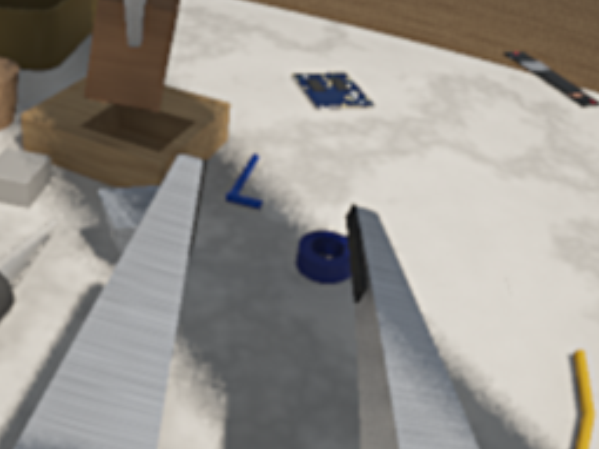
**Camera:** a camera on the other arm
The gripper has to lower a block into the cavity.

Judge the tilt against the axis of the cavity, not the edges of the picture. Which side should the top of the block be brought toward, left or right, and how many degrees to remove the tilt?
Left, 8°

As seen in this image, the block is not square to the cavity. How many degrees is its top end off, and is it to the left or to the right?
8 degrees, to the right

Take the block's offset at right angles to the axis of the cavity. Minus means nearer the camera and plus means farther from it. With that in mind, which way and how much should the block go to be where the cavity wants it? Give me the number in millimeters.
-4.0 mm

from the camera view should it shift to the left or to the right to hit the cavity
to the right

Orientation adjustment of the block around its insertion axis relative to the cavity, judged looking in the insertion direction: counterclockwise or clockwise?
clockwise
